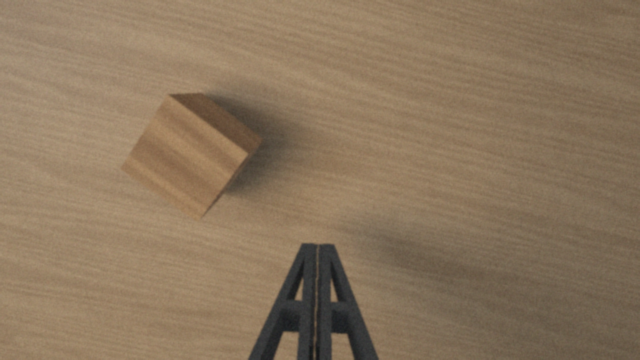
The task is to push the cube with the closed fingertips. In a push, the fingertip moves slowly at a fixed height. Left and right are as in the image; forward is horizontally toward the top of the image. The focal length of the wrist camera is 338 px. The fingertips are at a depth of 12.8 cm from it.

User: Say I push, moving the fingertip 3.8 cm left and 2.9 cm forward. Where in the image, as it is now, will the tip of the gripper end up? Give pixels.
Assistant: [211, 175]

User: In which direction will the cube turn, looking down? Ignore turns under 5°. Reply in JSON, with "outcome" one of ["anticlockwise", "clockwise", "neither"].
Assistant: {"outcome": "neither"}
